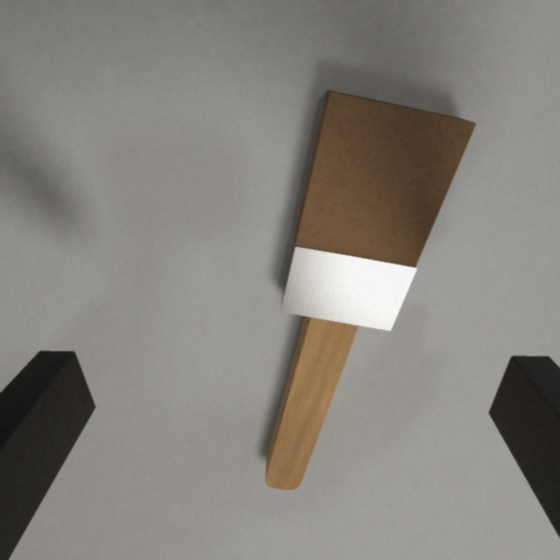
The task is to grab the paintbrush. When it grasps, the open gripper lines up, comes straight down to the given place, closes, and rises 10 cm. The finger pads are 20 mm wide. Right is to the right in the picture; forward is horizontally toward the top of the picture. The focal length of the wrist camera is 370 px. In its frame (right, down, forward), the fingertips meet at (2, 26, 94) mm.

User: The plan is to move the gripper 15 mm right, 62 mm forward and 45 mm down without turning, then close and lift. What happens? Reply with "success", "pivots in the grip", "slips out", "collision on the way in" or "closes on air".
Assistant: success

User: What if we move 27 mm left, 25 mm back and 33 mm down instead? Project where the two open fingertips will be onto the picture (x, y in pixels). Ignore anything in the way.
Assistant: (75, 362) and (359, 366)
